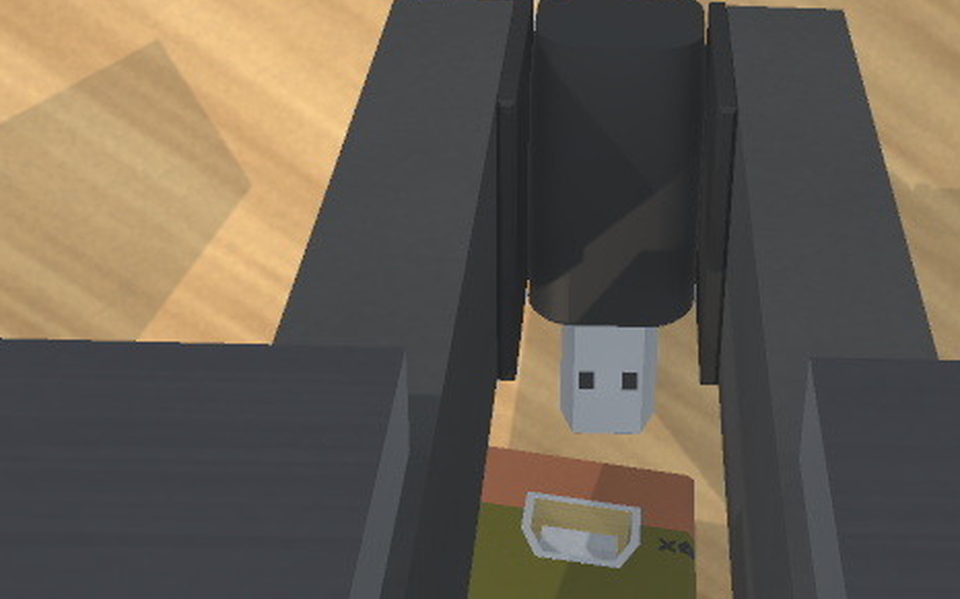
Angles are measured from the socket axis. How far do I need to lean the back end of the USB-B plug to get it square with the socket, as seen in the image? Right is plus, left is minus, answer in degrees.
6°

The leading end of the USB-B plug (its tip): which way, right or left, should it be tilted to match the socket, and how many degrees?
Left, 6°

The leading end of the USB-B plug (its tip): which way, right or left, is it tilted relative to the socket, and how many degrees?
Right, 6°

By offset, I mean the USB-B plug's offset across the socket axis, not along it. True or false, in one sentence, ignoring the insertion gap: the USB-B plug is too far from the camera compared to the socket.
True, it is too far from the camera.

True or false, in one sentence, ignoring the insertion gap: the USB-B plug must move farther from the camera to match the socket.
False, it must not move farther from the camera.

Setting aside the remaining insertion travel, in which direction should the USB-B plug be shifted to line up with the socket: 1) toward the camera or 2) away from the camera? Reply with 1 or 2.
1

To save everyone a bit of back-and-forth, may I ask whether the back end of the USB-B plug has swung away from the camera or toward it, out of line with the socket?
Toward
